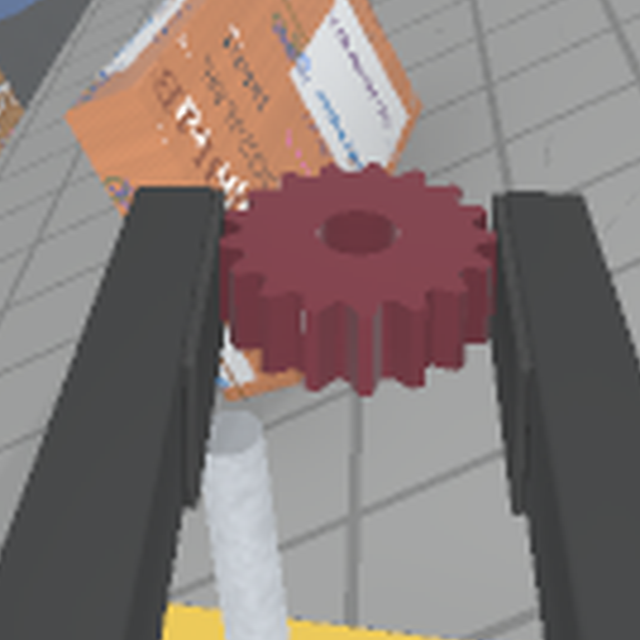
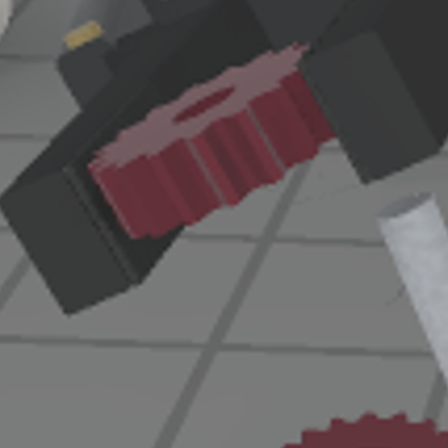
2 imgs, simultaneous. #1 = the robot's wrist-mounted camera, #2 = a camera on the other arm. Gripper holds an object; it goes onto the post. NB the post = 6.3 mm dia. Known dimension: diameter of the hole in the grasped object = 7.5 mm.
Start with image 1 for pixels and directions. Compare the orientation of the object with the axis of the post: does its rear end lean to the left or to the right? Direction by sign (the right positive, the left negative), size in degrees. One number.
6
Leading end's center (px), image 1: (357, 306)
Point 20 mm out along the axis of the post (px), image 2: (329, 33)
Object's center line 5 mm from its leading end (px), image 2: (218, 129)

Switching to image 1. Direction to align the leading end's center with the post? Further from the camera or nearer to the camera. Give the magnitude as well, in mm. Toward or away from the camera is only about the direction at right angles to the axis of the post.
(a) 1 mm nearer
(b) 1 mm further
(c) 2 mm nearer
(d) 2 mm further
c

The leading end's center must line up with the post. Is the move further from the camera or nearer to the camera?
Nearer
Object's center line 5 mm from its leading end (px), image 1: (357, 259)

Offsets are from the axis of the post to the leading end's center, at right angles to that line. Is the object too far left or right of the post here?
right

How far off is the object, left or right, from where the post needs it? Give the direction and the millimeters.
13 mm right
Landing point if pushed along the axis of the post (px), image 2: (280, 256)
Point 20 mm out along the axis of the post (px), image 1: (204, 249)
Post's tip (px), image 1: (229, 432)
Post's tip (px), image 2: (403, 205)
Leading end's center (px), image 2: (242, 171)
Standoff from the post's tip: 10 mm
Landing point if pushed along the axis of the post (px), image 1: (366, 394)
